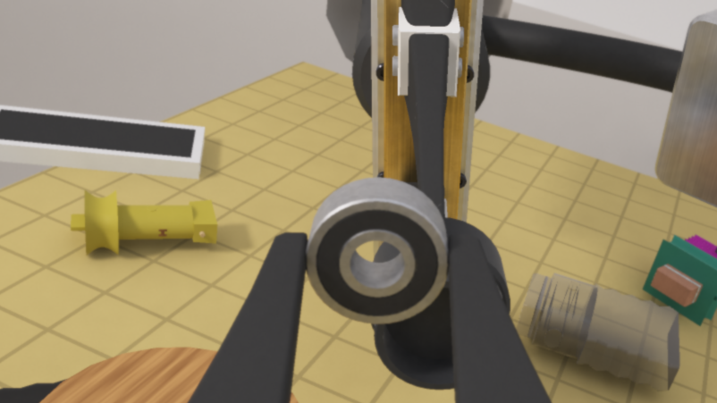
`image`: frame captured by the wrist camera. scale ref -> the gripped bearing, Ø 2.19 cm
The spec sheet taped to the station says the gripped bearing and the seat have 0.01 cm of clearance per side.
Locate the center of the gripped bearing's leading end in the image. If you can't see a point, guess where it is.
(378, 240)
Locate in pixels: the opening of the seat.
(441, 337)
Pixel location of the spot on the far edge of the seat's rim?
(441, 384)
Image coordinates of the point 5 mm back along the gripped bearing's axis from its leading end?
(377, 255)
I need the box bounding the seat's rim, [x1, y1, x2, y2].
[383, 288, 499, 383]
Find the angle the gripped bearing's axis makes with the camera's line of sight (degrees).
27
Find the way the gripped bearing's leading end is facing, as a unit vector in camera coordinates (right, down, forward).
[-0.03, -0.48, 0.88]
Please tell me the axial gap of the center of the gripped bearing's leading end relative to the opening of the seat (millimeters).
10
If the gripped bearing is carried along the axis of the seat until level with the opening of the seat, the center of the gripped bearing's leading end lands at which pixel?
(380, 213)
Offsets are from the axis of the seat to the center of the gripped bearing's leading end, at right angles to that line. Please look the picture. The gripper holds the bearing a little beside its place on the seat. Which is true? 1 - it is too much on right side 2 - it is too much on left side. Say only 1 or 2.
2
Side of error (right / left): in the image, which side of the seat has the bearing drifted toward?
Left
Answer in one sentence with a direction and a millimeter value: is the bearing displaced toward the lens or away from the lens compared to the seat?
It is displaced 26 mm toward the lens.
